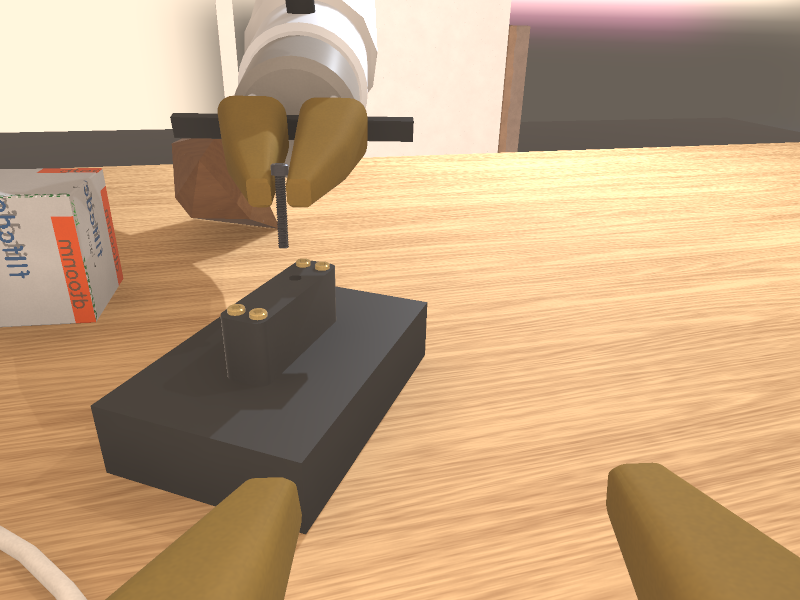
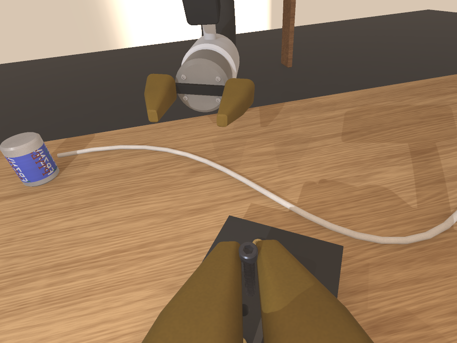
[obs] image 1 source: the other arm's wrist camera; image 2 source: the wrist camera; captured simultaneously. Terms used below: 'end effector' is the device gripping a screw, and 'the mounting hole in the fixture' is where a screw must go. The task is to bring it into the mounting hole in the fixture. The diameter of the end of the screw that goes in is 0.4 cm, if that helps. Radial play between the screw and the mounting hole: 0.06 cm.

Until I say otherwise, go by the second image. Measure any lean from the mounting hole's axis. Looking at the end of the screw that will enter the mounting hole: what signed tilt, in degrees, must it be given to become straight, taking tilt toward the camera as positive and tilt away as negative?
5°
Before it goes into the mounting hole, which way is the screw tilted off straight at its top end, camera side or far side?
Camera side
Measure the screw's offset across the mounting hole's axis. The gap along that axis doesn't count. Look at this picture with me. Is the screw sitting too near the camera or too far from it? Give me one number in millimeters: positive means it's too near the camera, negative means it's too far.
-0.6 mm
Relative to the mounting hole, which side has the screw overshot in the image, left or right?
Right
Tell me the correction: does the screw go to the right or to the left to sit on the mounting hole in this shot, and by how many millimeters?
To the left, 3.5 millimeters
